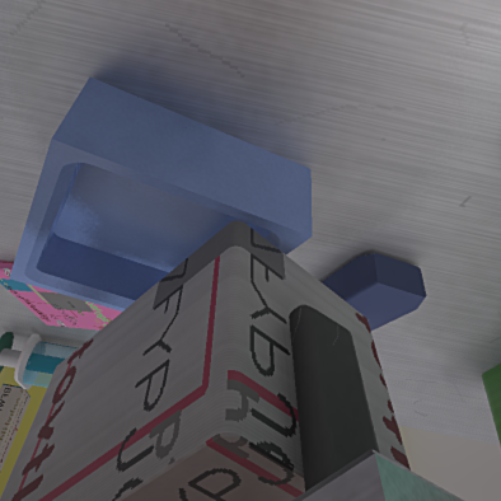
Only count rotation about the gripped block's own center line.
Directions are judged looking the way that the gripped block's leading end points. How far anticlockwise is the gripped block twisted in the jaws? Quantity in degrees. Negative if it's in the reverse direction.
-4.8
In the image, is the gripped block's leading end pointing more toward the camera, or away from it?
Away
